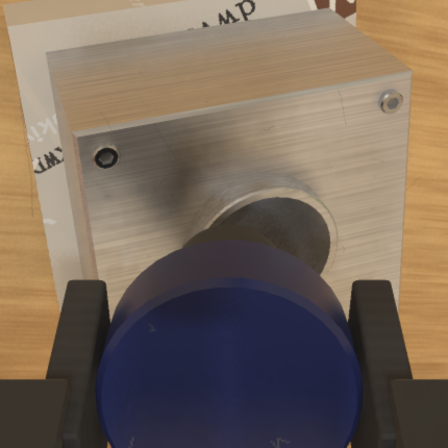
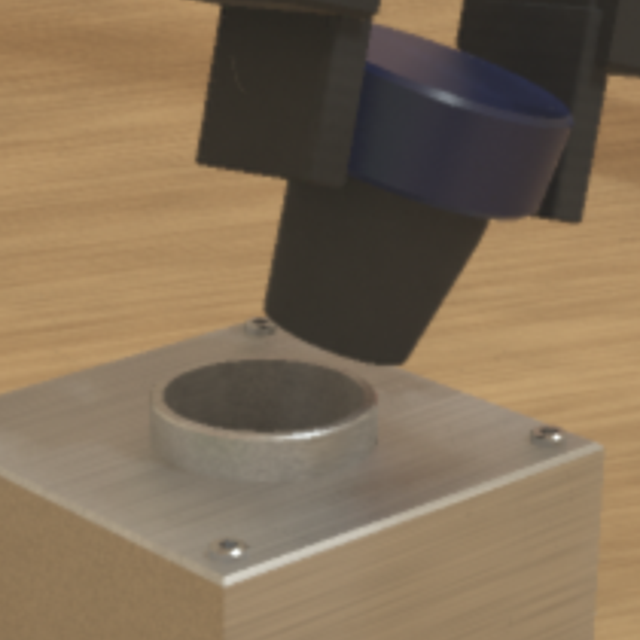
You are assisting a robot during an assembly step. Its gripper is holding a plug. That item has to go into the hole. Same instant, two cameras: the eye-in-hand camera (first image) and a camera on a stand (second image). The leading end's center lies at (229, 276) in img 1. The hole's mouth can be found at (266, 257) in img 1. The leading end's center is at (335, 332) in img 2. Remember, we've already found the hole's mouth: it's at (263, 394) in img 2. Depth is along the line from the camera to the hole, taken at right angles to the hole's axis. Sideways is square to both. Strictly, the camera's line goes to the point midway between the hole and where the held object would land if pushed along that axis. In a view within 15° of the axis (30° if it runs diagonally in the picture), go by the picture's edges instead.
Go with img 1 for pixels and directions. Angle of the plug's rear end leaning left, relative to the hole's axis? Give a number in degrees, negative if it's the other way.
+12

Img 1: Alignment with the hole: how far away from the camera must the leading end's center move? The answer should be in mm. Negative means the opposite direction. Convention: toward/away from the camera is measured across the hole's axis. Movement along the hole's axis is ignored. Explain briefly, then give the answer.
Img 1: leading end at (229, 276), hole at (266, 257)
Img 2: leading end at (335, 332), hole at (263, 394)
Let g be the gap along the axis, d the offset away from img 1's camera, and s the offset to the right in img 1
s ≈ -8.3 mm
In img 1 it looks -0.6 mm out along the axis: 0.64 g + 0.77 d + 0.03 s = -0.6
In img 2 it looks 8.7 mm out along the axis: 0.93 g + 0.16 d - 0.32 s = 8.7
Solving: g = 7.7 mm, d = -6.8 mm
Answer: +6.8

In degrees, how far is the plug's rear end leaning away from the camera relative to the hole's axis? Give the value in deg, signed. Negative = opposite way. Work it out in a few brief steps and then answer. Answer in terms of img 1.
Leading end at (229, 276)
30 mm back along its center line: (229, 363)
If it were straight, that would be at (284, 383)
The difference has a component of 36.7 px closer to the camera
At about 4.48 px/mm, that's 36.7 / 4.48 = 8.2 mm
Its rear end leans asin(8.2 / 30) = 16° that way, so its leading end points farther from the camera
Answer: -16
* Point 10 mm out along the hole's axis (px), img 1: (284, 285)
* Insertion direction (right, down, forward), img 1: [-0.30, -0.43, 0.85]
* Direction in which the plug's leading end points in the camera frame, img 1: [0.00, -0.30, 0.96]
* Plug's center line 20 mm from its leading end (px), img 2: (386, 201)
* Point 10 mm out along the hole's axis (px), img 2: (263, 327)
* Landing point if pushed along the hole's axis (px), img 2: (334, 383)
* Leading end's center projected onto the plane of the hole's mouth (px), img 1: (217, 254)

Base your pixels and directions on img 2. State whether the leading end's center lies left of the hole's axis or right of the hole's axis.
Right

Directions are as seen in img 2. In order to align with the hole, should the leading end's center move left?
Yes
